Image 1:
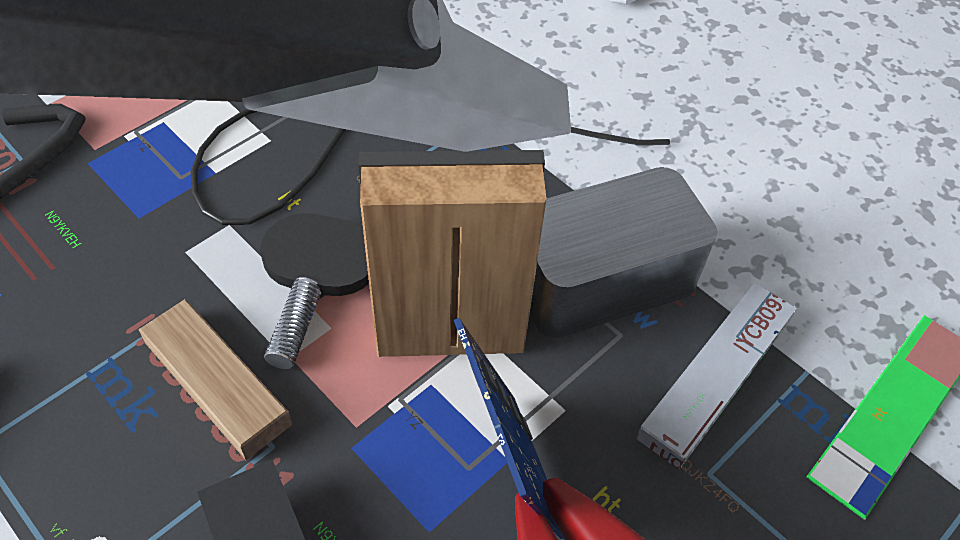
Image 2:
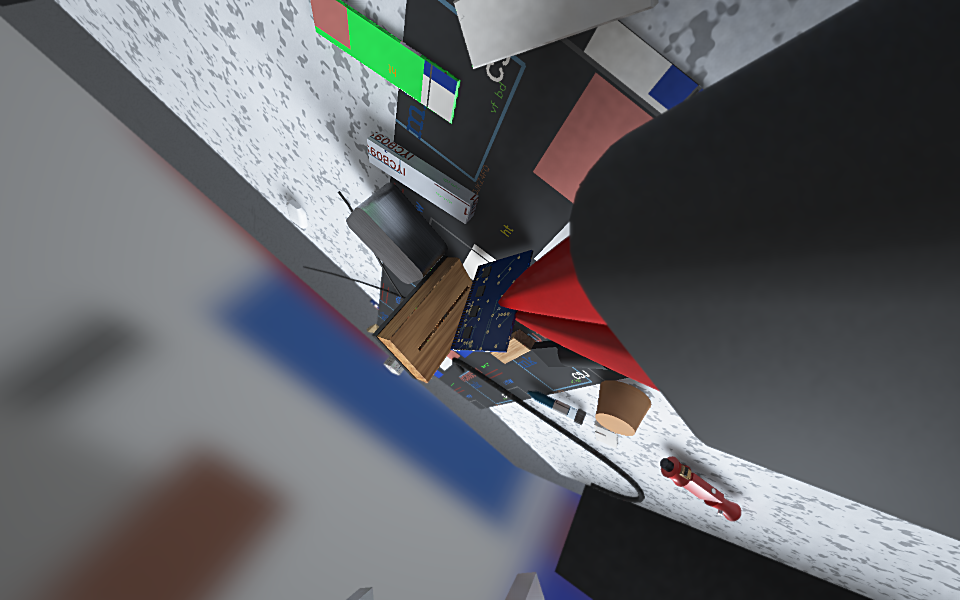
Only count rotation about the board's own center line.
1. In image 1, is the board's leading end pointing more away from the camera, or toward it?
away

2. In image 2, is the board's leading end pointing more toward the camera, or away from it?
away

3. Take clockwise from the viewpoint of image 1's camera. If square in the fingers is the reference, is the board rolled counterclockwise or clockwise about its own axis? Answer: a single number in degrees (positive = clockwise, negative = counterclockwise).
-19

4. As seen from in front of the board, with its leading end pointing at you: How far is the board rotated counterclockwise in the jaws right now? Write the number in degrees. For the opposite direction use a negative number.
-19
